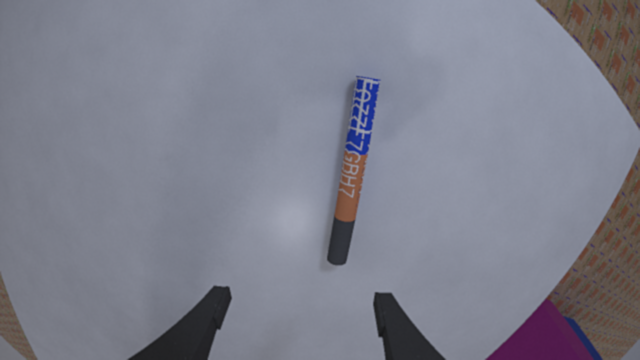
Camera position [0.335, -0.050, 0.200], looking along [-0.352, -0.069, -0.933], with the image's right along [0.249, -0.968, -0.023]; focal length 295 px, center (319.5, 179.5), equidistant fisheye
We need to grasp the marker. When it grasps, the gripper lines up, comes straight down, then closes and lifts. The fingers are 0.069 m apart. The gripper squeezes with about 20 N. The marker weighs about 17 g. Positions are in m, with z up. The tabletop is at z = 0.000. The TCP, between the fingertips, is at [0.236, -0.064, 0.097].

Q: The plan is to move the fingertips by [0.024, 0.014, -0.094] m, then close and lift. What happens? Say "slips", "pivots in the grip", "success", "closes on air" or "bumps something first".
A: bumps something first

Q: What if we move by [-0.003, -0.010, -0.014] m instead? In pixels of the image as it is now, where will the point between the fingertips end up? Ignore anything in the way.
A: [321, 287]

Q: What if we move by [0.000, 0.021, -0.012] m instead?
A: [261, 271]

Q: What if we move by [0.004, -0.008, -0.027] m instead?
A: [320, 261]

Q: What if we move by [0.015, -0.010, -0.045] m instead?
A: [329, 227]
